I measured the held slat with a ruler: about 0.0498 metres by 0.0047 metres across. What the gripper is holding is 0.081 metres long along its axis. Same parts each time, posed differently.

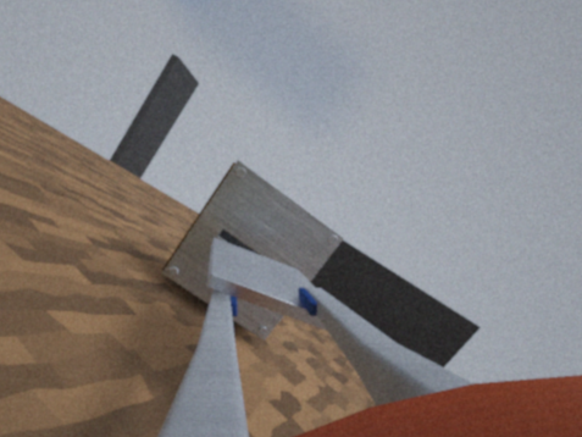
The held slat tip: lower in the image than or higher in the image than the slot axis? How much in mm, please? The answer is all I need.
2.9 mm higher
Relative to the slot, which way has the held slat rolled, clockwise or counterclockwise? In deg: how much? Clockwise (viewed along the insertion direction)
14 deg counterclockwise
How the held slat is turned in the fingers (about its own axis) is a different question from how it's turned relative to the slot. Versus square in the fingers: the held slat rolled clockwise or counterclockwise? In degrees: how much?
22 deg clockwise
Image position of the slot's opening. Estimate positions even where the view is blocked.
(253, 255)

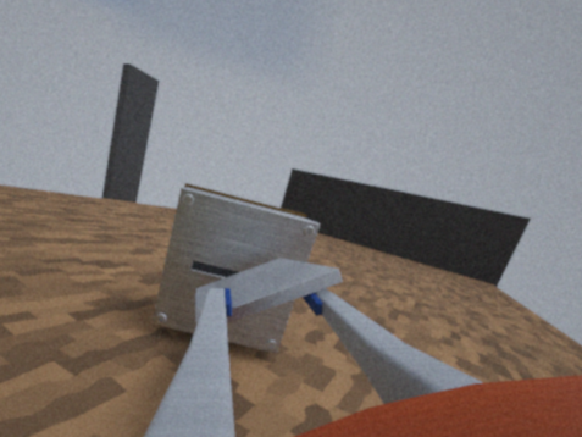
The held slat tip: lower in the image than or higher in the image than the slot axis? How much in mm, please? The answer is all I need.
2.1 mm higher
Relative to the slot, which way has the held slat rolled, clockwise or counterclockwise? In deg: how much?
34 deg counterclockwise
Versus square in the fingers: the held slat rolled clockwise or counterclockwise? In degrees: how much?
19 deg counterclockwise
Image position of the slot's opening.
(233, 275)

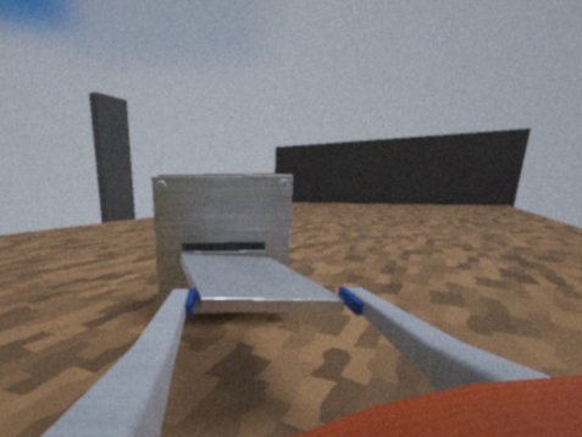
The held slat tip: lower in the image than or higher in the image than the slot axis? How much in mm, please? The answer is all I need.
3.5 mm lower
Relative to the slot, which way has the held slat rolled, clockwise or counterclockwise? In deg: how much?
5 deg clockwise
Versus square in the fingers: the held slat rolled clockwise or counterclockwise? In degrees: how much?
5 deg clockwise
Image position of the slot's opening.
(223, 247)

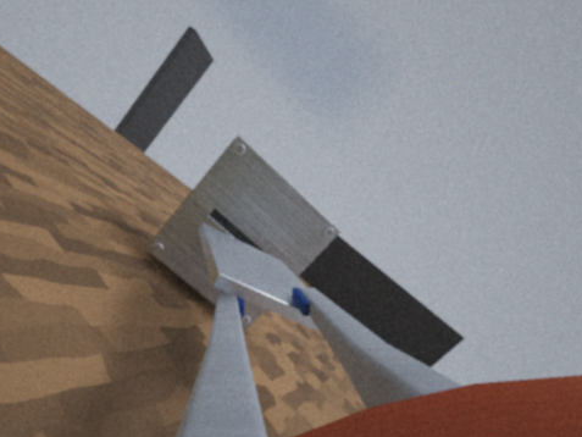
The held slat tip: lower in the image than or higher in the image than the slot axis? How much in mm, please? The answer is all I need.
0.7 mm lower
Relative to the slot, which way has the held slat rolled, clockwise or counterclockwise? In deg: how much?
14 deg counterclockwise
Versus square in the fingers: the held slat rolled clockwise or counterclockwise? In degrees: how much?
28 deg clockwise
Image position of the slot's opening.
(243, 239)

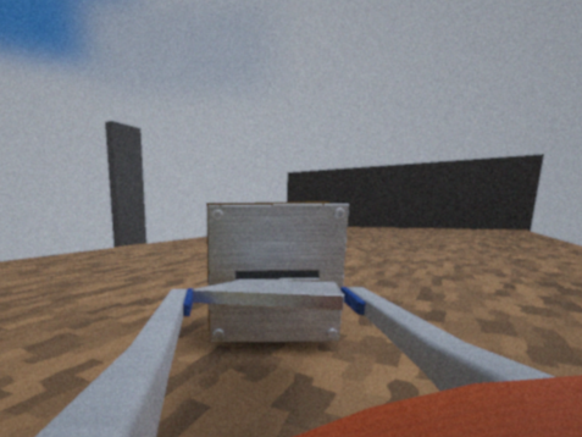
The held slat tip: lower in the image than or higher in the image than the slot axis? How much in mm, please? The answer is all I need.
2.1 mm lower
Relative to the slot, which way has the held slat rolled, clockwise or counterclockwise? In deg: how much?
0 deg
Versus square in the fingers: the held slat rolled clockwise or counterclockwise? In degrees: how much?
1 deg clockwise
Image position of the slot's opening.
(277, 274)

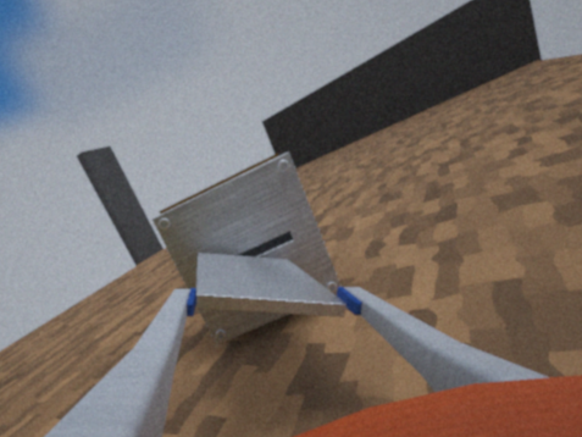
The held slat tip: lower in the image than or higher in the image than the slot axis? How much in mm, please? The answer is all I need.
2.2 mm lower
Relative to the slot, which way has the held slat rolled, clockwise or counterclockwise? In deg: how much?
30 deg clockwise
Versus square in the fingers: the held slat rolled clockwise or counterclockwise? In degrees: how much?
5 deg clockwise
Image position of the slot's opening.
(250, 254)

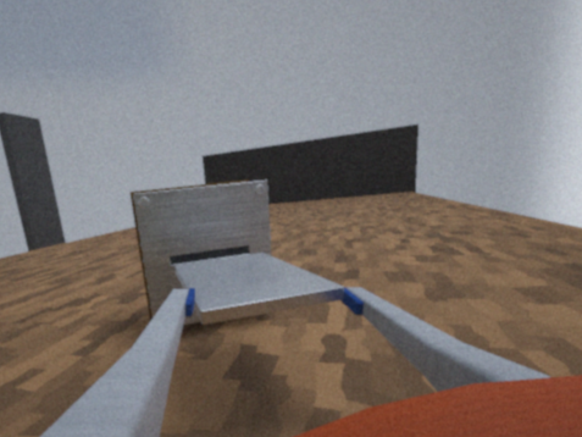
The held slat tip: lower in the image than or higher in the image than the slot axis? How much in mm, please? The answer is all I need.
0.2 mm lower
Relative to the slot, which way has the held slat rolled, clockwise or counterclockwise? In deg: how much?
0 deg
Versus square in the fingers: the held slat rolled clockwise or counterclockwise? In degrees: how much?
5 deg counterclockwise
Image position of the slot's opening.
(210, 255)

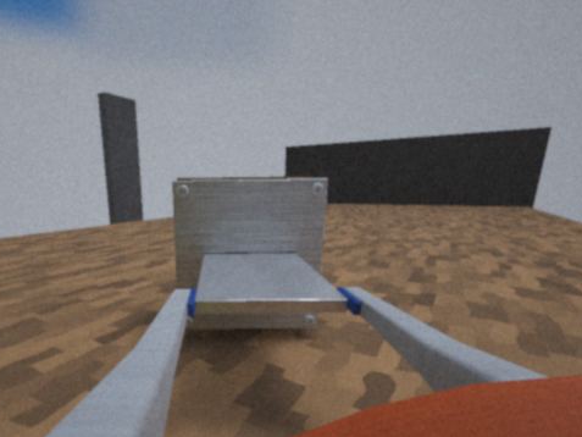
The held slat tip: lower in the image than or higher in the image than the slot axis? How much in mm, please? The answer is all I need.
0.0 mm
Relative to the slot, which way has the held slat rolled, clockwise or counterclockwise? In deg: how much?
0 deg
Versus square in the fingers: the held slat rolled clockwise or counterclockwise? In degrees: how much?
0 deg
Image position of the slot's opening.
(249, 257)
